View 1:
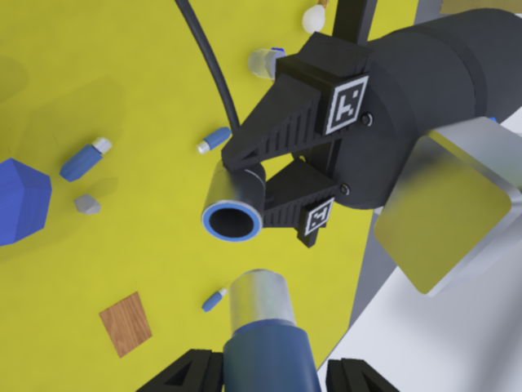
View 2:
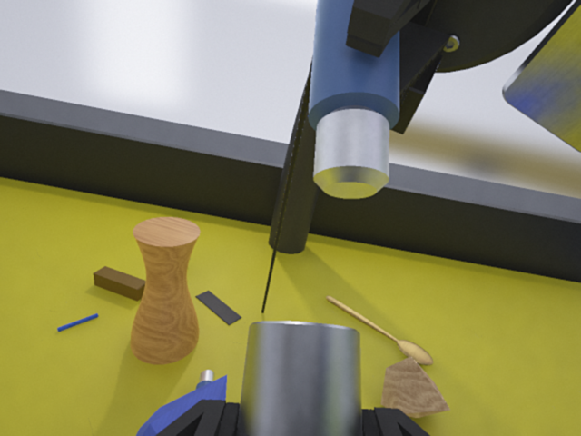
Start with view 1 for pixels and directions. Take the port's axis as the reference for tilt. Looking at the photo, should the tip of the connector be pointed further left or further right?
It should be pointed further right.
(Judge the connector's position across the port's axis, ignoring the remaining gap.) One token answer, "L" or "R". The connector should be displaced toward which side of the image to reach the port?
L
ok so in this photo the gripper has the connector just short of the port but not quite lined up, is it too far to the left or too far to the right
too far to the right
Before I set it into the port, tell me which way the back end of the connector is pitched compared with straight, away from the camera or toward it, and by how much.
Toward the camera by 1.9°
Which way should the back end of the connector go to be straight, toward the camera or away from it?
Away from the camera, by 1.9°.
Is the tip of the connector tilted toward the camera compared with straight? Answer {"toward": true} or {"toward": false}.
{"toward": false}
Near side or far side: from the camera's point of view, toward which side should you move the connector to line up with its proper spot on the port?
Far side
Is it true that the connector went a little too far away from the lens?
No
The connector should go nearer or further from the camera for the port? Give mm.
Further, 7.6 mm.
